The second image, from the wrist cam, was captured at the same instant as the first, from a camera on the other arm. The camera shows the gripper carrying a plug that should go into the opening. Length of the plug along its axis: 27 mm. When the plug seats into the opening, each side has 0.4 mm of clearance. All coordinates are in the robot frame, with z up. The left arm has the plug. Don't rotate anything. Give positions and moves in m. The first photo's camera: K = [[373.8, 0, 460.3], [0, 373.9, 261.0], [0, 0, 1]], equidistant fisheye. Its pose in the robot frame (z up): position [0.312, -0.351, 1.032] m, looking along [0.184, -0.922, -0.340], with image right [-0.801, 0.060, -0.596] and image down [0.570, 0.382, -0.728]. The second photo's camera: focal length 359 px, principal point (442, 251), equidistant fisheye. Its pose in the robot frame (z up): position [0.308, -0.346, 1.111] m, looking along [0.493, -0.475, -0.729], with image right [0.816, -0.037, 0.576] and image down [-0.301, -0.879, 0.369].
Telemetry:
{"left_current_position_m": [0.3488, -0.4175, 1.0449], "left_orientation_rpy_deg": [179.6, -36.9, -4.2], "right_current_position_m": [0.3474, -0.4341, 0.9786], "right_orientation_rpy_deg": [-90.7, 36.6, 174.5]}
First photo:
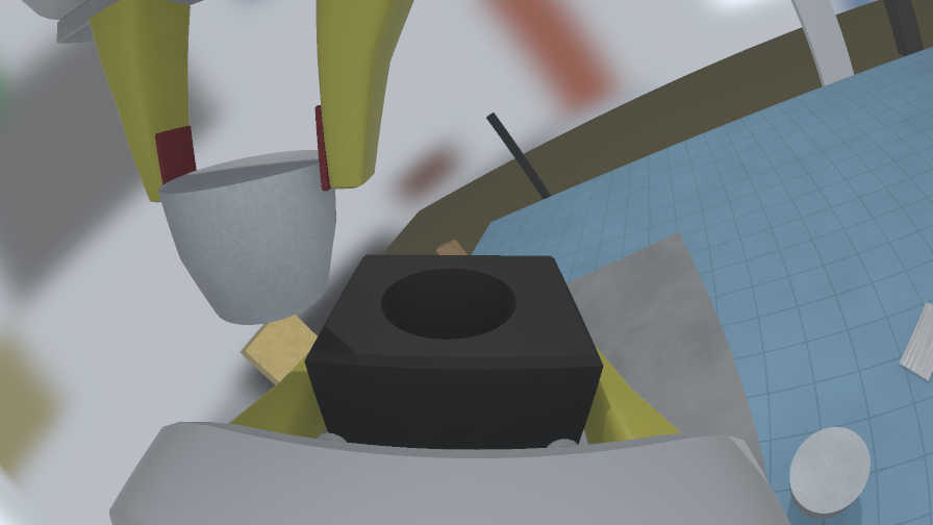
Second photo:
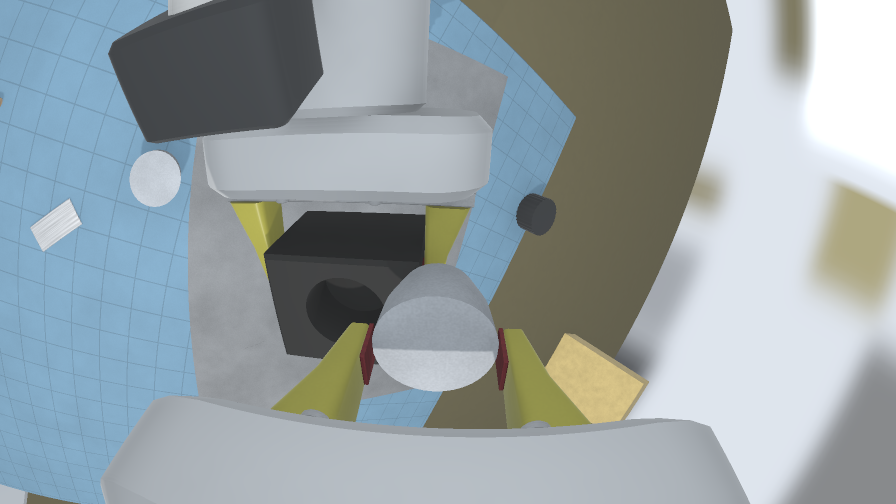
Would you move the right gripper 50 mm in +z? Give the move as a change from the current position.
[0.0000, 0.0000, 0.0500]
